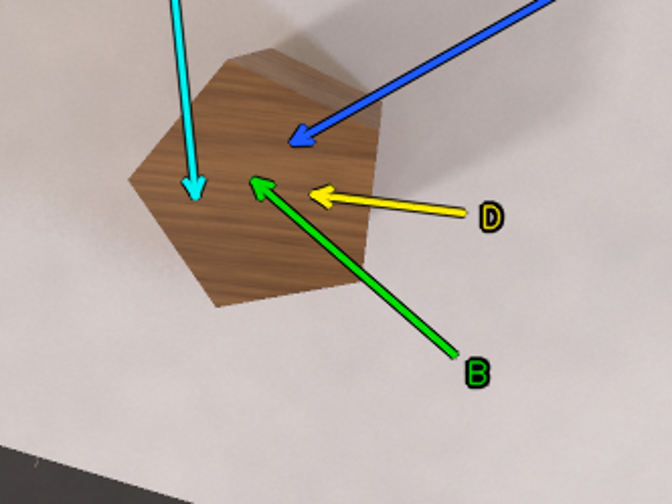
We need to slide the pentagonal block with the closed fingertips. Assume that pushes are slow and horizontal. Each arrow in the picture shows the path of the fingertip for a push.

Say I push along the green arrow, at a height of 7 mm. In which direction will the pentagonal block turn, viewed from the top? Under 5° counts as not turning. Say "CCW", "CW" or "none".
CW
